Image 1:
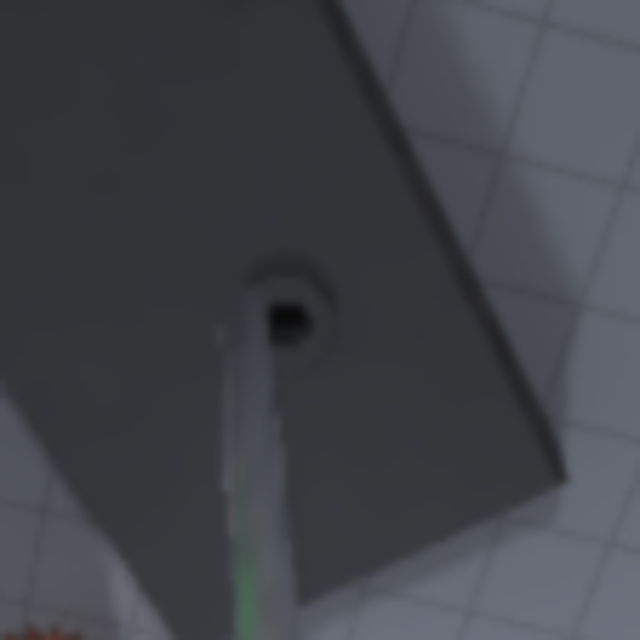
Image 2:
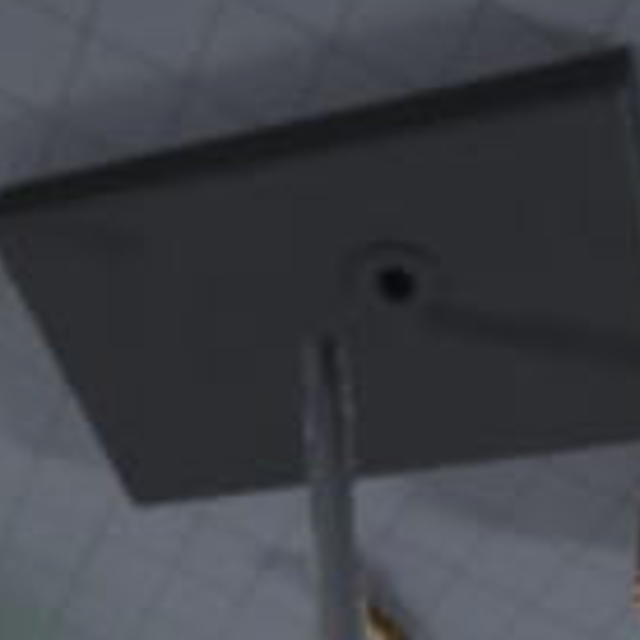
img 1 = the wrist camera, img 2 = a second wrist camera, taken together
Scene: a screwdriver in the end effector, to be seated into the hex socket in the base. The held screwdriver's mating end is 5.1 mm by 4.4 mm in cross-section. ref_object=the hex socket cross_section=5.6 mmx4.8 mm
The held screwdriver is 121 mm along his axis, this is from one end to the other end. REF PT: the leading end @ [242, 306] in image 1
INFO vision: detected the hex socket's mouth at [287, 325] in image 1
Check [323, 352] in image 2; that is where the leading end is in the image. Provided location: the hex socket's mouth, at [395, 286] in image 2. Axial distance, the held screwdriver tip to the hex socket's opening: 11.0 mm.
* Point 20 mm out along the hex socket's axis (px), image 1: [279, 408]
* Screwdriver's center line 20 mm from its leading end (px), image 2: [330, 455]
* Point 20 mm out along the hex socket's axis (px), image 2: [369, 388]
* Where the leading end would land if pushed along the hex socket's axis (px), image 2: [339, 298]
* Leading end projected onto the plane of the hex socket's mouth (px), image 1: [248, 264]
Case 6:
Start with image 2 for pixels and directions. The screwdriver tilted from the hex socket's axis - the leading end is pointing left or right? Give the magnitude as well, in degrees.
11.6° left
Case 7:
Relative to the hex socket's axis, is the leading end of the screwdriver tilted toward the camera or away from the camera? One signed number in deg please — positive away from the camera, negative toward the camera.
6.0
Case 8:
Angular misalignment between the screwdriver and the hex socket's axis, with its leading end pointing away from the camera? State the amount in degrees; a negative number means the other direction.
6.0
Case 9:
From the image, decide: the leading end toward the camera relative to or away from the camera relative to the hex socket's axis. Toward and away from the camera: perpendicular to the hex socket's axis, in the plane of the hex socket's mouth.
Away
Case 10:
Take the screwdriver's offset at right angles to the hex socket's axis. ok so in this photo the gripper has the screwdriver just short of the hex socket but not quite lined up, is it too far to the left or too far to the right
too far to the left
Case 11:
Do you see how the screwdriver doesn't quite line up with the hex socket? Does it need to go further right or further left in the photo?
It needs to go further right.
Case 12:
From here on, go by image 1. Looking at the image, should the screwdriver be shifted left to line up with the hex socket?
No
